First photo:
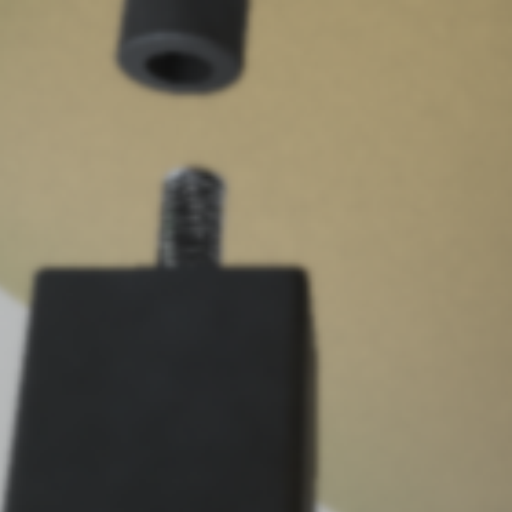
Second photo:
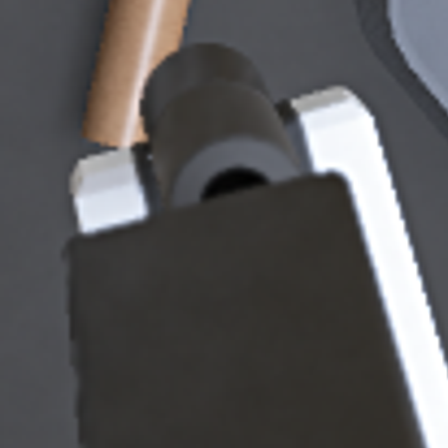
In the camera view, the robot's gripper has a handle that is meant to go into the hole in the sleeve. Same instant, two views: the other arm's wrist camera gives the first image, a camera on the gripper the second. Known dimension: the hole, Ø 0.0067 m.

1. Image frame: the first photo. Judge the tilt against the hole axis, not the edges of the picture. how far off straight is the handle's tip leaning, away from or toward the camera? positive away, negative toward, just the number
+6°
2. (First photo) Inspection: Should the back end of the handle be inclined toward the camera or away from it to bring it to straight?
The back end should be inclined 6° away from the camera.
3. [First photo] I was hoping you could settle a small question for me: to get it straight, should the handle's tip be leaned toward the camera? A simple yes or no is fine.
Yes
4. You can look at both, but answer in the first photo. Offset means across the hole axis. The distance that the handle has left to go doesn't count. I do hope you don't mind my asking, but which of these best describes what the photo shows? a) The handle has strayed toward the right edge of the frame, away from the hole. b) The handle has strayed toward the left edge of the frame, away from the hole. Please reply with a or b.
a
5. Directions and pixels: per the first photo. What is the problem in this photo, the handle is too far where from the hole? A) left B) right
B
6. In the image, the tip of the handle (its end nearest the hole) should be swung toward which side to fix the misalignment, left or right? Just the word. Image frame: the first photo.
right
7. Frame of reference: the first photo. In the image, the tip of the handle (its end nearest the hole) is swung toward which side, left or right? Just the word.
left
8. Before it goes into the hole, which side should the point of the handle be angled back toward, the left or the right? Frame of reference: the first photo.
It should be angled back toward the right.
